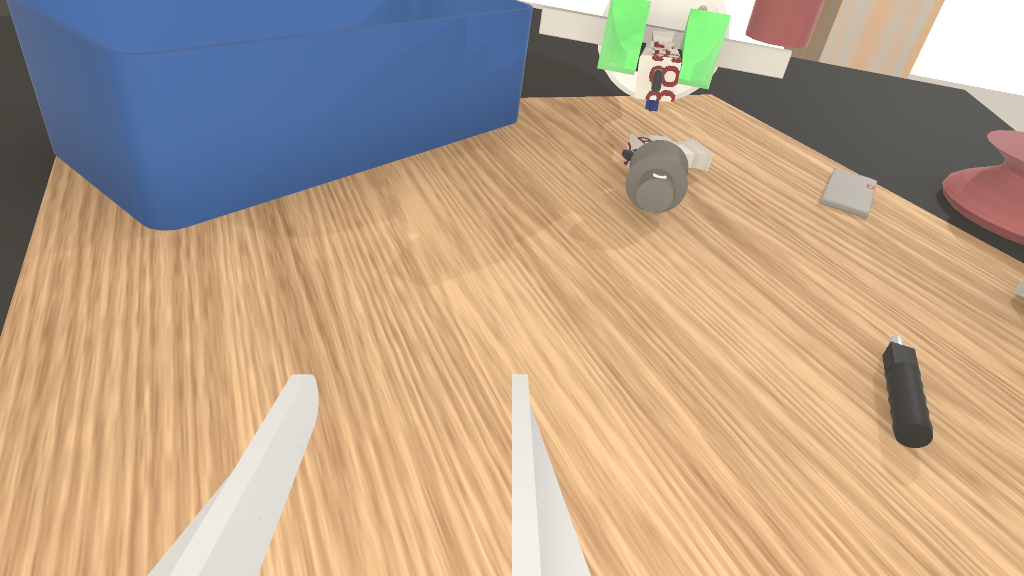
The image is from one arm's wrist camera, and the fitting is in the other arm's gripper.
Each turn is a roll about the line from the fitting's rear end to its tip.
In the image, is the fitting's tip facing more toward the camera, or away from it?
Toward
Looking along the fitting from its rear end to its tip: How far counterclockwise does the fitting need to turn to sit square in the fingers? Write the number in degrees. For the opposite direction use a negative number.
5
